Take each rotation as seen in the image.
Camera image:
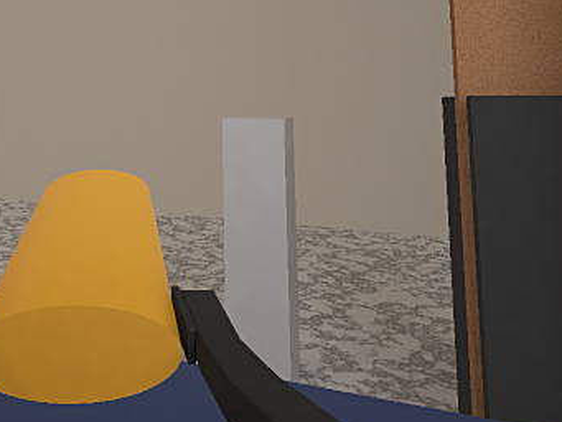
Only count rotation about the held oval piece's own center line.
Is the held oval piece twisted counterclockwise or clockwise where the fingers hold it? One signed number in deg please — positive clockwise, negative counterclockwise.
-4

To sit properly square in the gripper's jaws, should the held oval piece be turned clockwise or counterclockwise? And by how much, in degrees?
Clockwise, 4°
